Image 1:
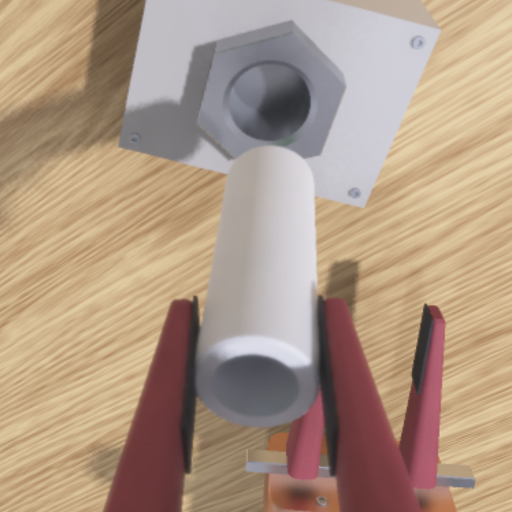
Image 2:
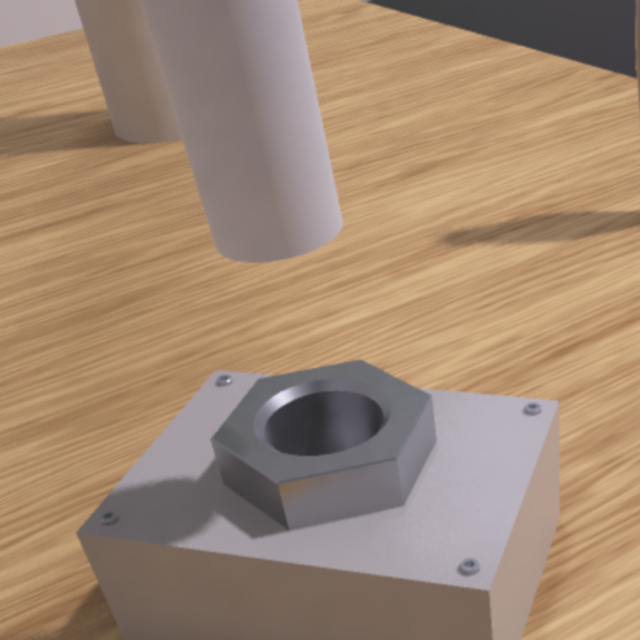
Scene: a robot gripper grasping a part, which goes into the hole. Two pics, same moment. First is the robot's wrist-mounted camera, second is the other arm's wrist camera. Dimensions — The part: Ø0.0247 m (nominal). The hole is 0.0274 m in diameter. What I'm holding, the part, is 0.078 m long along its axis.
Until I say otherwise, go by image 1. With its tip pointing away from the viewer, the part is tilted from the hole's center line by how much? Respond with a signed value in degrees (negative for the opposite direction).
-1
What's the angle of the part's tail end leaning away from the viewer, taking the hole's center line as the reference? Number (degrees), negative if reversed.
+1
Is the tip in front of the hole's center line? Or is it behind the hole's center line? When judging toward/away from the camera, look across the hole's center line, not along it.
Behind
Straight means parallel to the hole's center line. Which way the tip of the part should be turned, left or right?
It should be turned to the left.
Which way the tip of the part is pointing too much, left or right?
It points too much to the right.
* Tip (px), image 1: (269, 184)
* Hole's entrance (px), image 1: (269, 106)
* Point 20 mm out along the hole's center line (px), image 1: (270, 131)
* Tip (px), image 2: (279, 232)
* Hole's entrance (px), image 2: (322, 415)
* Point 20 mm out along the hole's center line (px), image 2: (306, 335)
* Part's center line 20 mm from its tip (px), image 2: (251, 122)
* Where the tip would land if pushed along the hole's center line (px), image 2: (319, 428)
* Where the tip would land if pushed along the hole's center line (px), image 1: (268, 120)
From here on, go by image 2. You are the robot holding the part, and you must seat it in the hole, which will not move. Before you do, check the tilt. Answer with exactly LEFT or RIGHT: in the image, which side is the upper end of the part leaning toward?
LEFT
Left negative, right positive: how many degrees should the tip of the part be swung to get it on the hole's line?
-3°
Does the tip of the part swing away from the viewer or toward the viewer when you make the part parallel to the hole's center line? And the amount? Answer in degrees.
0°
